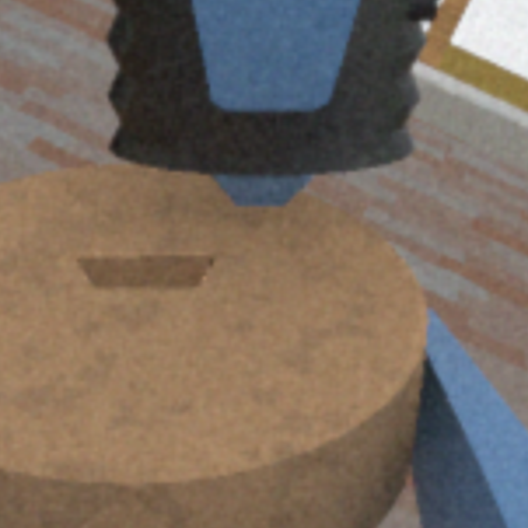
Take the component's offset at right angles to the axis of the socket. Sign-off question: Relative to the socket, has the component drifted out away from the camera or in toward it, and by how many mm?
Out away from the camera, 9.7 mm

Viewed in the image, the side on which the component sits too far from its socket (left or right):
Right
